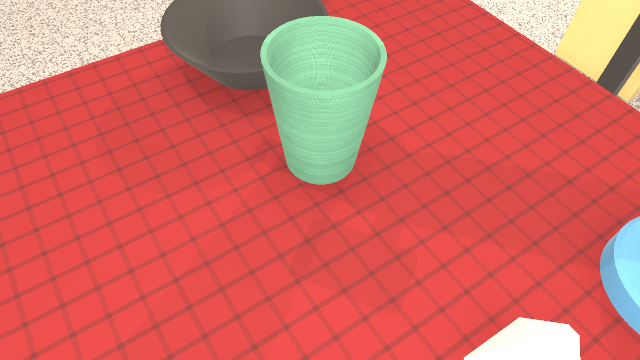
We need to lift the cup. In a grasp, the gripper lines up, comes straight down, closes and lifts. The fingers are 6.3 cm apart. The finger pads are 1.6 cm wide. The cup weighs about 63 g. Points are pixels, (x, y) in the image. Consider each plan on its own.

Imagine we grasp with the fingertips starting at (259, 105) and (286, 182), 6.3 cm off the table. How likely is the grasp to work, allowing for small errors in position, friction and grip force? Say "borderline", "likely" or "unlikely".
unlikely

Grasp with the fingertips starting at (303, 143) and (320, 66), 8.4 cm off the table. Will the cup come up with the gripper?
Yes.

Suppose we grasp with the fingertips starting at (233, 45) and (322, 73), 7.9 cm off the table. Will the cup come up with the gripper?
Yes.

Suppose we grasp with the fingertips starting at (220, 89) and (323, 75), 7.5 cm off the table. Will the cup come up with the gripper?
Yes.
